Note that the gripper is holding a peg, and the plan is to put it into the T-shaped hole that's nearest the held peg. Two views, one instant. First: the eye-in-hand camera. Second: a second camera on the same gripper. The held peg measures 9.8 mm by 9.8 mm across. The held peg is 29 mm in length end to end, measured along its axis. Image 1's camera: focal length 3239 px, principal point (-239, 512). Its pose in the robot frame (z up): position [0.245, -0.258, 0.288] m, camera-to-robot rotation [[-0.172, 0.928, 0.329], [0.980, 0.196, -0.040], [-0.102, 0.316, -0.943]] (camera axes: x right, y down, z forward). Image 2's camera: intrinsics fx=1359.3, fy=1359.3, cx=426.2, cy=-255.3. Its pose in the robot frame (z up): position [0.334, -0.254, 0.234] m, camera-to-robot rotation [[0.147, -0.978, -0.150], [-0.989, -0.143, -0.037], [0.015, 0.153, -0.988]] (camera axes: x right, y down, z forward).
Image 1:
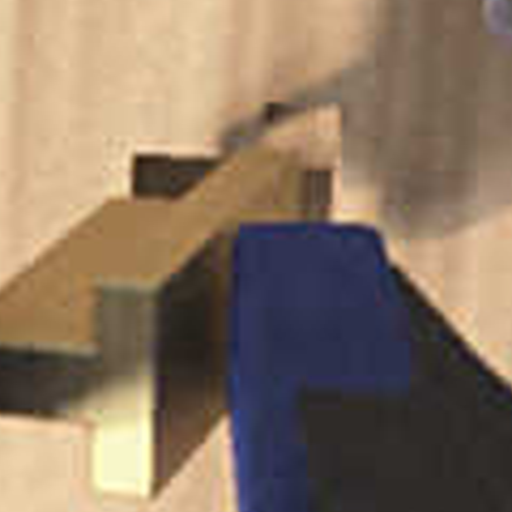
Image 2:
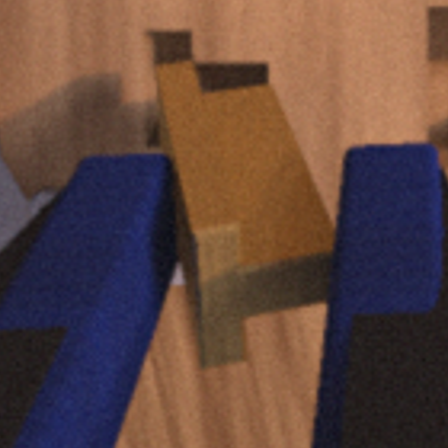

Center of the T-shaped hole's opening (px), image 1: (233, 204)
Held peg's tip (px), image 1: (204, 235)
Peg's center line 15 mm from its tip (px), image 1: (131, 305)
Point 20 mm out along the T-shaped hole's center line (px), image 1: (249, 299)
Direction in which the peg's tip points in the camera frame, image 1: [0.35, -0.30, 0.89]
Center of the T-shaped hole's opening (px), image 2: (206, 89)
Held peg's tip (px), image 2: (216, 110)
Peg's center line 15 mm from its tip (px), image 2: (241, 189)
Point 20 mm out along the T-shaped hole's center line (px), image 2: (168, 196)
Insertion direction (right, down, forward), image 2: [-0.02, -0.15, 0.99]
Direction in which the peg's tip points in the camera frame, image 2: [-0.27, -0.14, 0.95]
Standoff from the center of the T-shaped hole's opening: 5.6 mm
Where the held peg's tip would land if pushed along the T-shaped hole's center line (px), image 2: (224, 84)
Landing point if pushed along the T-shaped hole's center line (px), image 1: (201, 210)
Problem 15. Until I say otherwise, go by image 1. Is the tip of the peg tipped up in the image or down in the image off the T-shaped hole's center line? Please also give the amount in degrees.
0°
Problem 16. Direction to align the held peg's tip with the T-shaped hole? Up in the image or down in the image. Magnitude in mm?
0.4 mm up
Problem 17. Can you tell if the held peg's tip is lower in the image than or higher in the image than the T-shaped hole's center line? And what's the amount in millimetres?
0.4 mm lower
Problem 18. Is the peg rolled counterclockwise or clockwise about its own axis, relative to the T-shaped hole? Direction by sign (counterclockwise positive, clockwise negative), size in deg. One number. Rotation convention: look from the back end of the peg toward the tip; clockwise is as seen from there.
+2
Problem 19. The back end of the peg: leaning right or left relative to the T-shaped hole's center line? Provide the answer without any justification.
Left
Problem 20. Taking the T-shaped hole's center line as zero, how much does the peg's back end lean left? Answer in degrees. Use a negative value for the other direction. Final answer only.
+15
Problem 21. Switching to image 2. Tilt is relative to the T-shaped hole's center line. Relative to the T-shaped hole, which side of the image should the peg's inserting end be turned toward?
Right
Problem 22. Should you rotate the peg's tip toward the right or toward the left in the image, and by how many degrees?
Toward the right, 14°
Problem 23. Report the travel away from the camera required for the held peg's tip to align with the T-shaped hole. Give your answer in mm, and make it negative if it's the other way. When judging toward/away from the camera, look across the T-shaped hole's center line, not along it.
+1.0
